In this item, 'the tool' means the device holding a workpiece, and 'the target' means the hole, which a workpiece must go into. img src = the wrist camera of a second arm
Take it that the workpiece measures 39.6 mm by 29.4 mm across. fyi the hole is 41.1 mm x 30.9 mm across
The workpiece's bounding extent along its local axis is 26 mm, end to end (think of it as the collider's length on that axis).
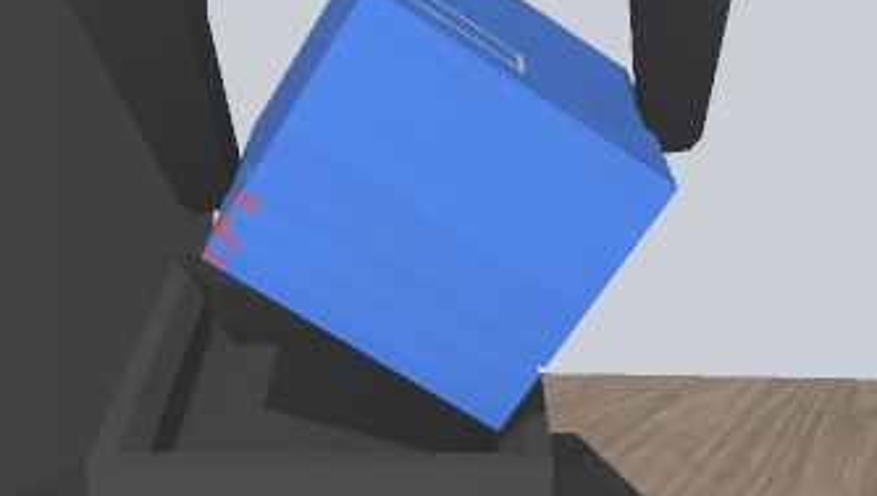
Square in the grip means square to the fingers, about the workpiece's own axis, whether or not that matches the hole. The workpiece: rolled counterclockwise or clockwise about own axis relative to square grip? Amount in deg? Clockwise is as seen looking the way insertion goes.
0°

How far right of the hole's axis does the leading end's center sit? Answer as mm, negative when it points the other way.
2.8

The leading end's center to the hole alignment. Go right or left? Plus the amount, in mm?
left, 2.8 mm

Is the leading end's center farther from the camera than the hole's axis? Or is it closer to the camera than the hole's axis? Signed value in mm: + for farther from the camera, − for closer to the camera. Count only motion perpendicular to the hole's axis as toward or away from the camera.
0.6

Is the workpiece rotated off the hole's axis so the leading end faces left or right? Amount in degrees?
left, 33°
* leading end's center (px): [364, 264]
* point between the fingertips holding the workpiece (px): [439, 166]
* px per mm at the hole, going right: 10.3
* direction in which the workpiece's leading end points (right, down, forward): [-0.54, 0.75, 0.38]
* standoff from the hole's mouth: 8.1 mm
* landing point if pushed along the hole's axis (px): [366, 342]
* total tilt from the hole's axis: 33°
